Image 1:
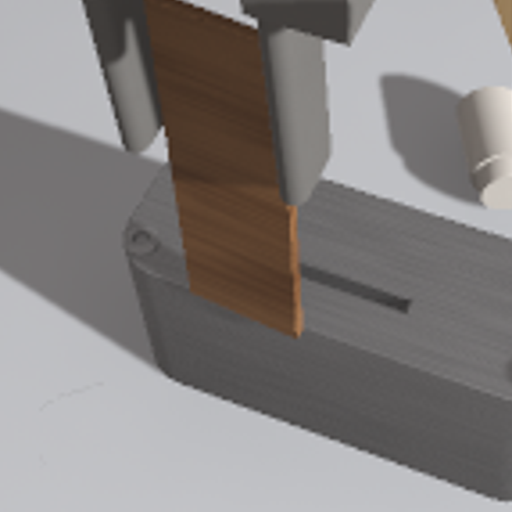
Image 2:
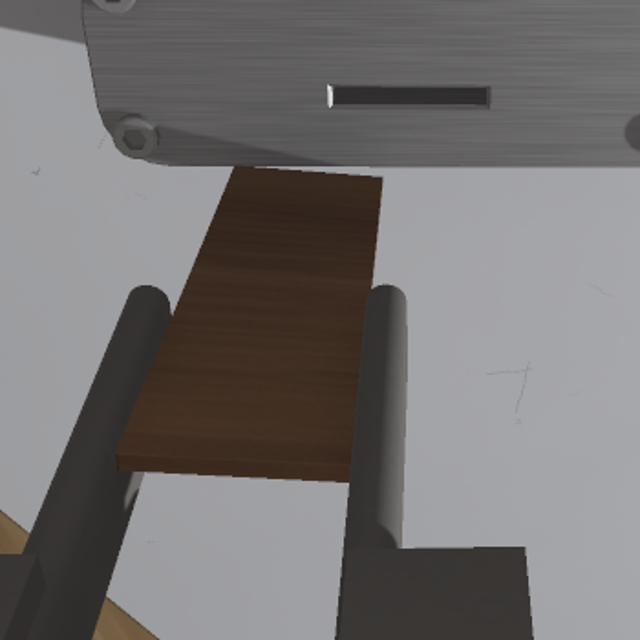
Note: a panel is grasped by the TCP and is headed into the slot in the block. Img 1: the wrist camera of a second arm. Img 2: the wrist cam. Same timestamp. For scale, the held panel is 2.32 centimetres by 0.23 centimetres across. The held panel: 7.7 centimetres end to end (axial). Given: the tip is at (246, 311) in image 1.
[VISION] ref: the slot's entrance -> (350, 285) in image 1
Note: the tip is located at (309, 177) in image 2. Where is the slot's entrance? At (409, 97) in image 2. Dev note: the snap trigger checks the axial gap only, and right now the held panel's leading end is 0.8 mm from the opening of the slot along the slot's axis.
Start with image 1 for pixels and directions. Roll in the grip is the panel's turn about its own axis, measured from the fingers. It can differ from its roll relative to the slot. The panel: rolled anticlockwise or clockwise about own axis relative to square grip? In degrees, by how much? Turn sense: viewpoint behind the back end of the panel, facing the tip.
clockwise, 5°
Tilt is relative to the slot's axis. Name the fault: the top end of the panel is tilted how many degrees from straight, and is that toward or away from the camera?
2 degrees away from the camera
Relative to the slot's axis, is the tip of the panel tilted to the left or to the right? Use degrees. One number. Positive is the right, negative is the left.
-1
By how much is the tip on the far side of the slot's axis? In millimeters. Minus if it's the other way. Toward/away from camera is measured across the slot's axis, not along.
-3.6
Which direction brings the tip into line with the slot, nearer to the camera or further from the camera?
further
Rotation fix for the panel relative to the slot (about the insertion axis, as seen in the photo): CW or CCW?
CCW
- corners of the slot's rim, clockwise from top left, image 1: (298, 260), (410, 298), (405, 310), (292, 271)
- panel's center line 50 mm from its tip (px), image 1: (227, 138)
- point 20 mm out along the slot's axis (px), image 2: (407, 149)
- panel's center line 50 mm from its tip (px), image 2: (269, 334)
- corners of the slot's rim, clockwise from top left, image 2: (331, 88), (486, 89), (486, 106), (332, 105)
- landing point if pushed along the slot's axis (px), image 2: (309, 175)
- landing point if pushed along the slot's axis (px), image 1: (246, 313)
